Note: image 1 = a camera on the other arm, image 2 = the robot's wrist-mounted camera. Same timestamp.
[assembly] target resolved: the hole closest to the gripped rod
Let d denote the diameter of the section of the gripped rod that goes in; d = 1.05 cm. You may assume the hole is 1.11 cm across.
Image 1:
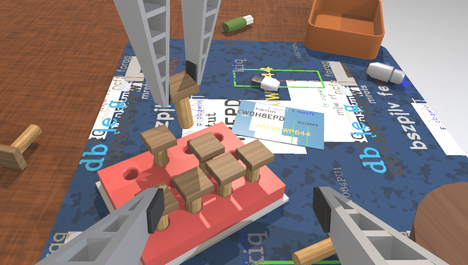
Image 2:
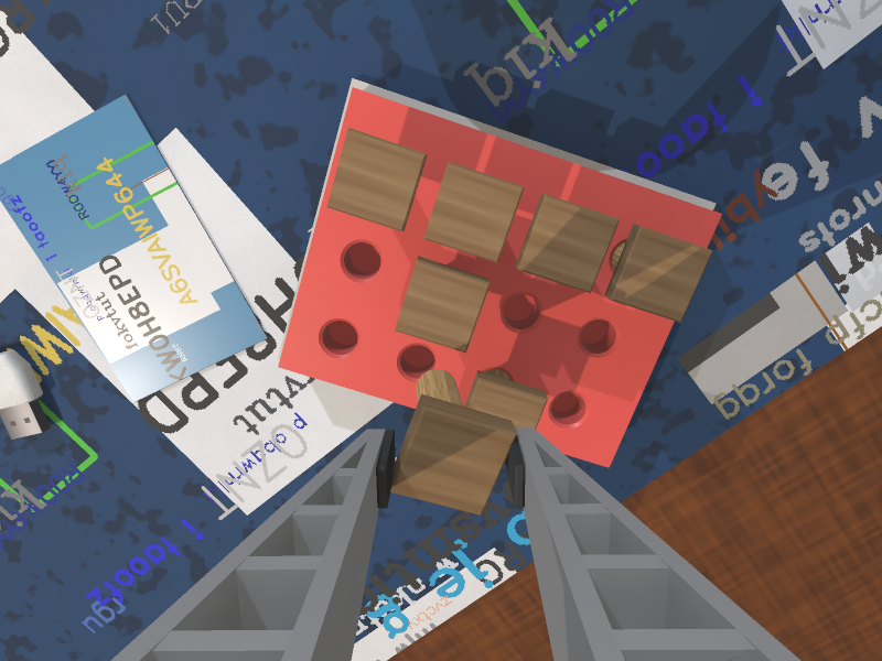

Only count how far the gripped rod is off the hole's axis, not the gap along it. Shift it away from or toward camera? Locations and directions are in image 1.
Away
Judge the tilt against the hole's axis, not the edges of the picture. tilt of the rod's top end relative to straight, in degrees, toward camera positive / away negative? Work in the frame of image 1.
+2.7°
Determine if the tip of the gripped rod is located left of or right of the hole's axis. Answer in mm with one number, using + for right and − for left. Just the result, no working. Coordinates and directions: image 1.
-2
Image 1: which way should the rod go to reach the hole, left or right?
right
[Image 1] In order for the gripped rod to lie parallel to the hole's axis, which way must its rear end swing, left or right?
Right
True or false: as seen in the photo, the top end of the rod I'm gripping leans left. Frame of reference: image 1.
True
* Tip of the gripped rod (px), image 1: [186, 124]
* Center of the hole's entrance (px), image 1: [189, 148]
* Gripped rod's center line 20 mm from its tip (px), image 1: [182, 103]
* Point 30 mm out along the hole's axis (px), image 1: [188, 120]
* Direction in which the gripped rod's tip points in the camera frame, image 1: [0.05, 0.71, 0.70]
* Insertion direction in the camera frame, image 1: [-0.05, 0.75, 0.66]
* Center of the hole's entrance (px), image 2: [417, 362]
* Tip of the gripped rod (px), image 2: [436, 388]
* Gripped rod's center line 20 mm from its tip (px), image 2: [444, 423]
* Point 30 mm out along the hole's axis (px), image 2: [412, 399]
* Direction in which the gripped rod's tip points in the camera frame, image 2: [-0.10, -0.31, 0.95]
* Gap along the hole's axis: 32 mm
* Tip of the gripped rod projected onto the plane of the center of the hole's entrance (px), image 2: [438, 350]
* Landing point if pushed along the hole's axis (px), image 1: [188, 155]
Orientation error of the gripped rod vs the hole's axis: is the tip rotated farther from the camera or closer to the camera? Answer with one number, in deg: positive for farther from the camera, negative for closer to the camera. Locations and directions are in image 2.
-1.9
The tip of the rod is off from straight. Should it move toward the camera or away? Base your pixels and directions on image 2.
away
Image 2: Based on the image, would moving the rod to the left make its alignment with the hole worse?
No
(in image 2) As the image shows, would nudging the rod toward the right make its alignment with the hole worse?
Yes
